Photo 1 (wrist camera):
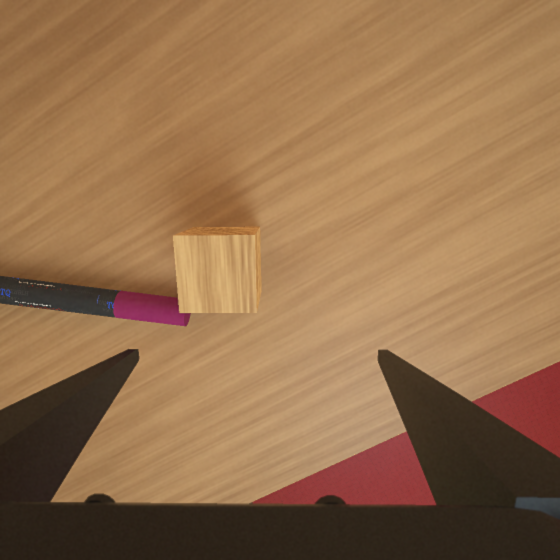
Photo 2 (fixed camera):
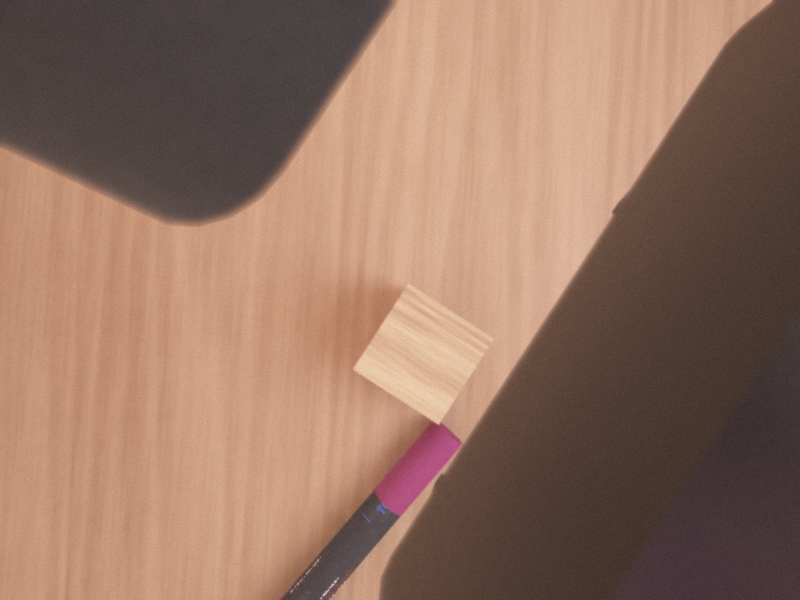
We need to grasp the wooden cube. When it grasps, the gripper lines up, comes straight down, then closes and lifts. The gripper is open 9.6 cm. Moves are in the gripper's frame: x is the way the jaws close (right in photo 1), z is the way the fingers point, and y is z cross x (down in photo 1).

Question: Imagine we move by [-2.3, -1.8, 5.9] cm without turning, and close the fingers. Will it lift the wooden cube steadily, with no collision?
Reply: Yes.

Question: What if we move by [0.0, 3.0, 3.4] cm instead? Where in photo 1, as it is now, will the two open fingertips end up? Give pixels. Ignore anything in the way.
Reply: [171, 377] and [356, 377]

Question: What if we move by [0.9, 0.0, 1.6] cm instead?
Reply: [174, 337] and [389, 337]

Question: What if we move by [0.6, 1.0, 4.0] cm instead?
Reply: [183, 337] and [368, 337]

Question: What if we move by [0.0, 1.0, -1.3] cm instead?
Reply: [127, 394] and [385, 396]

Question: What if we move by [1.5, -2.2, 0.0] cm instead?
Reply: [172, 301] and [421, 302]
